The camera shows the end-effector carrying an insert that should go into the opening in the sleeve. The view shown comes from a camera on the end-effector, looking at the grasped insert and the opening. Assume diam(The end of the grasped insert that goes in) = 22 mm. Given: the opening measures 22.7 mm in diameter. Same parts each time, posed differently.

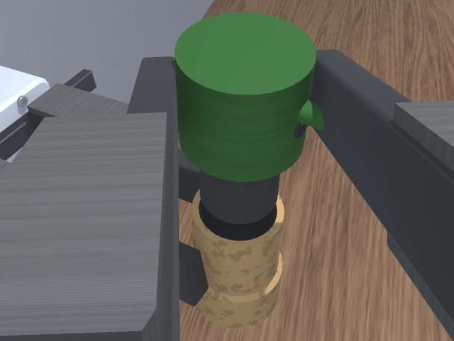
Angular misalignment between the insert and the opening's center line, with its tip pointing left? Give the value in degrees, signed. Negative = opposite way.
0
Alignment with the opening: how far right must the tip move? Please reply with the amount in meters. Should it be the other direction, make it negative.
0.0000
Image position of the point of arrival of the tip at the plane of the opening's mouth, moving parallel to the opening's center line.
(237, 208)
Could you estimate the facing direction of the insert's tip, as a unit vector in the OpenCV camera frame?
[0.04, 0.76, 0.65]

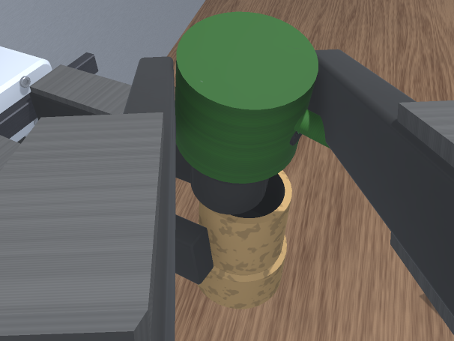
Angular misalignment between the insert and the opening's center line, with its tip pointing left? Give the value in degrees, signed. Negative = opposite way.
+3
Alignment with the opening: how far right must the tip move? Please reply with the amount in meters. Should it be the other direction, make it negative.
+0.0051
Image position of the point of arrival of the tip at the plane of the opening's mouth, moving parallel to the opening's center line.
(227, 186)
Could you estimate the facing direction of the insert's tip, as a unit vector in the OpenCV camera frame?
[-0.02, 0.68, 0.74]

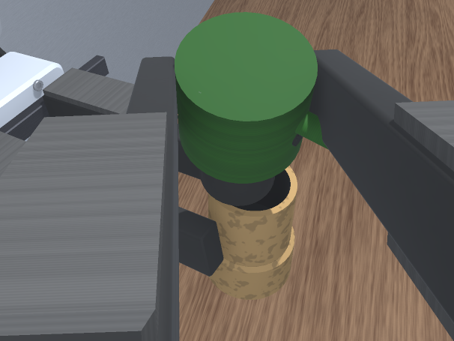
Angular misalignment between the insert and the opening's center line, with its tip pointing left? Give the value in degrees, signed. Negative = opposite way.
+1
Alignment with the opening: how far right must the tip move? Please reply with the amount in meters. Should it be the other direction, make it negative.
+0.0047
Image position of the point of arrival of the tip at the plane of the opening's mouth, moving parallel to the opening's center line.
(236, 185)
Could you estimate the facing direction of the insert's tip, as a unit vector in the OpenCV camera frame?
[0.05, 0.60, 0.80]

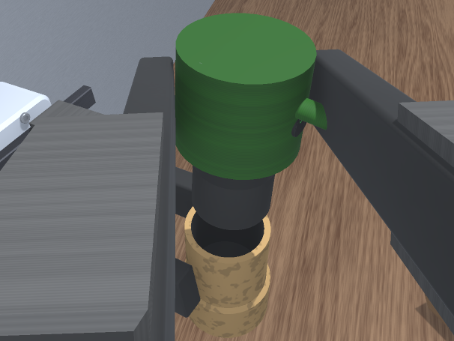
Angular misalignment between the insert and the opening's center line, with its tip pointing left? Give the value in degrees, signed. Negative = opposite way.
+3
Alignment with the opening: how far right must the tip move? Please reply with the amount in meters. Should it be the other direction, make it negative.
-0.0007
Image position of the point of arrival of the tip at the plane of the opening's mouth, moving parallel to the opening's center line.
(229, 245)
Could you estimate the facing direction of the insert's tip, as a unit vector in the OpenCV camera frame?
[-0.01, 0.82, 0.58]

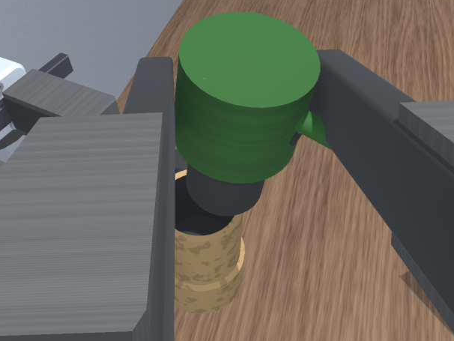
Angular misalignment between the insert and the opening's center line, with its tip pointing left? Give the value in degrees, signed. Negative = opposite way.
+6
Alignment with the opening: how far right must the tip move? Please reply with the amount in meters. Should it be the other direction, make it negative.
-0.0072
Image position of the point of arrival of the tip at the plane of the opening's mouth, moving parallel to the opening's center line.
(222, 202)
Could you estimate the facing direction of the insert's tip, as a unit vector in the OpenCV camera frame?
[-0.06, 0.69, 0.72]

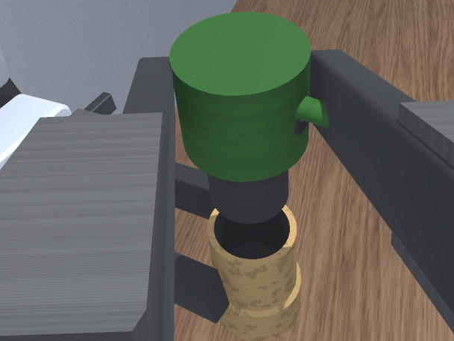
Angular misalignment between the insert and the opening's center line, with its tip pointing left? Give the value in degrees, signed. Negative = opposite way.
0
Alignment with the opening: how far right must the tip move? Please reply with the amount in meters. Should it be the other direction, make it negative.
0.0000
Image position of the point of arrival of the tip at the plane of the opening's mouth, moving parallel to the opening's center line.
(251, 227)
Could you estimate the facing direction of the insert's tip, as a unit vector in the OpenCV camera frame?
[0.13, 0.76, 0.64]

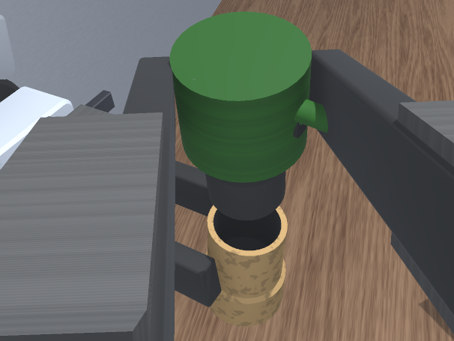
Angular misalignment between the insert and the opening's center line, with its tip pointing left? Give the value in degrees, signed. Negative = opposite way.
-4
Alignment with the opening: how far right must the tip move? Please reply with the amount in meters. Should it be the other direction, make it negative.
+0.0009
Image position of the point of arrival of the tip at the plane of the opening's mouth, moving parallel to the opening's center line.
(242, 253)
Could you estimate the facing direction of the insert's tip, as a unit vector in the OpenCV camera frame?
[0.11, 0.73, 0.68]

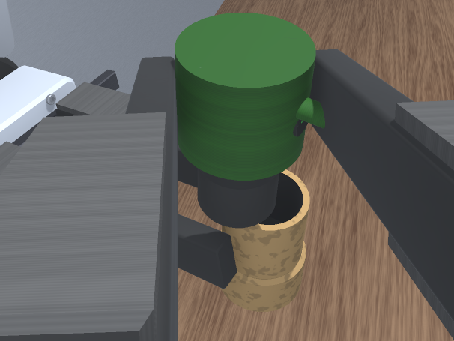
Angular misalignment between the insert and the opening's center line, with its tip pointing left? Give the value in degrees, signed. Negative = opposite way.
0
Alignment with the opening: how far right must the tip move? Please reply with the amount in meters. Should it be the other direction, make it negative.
+0.0085
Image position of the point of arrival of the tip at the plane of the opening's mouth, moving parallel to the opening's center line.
(235, 227)
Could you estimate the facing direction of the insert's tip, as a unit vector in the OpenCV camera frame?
[0.03, 0.80, 0.60]
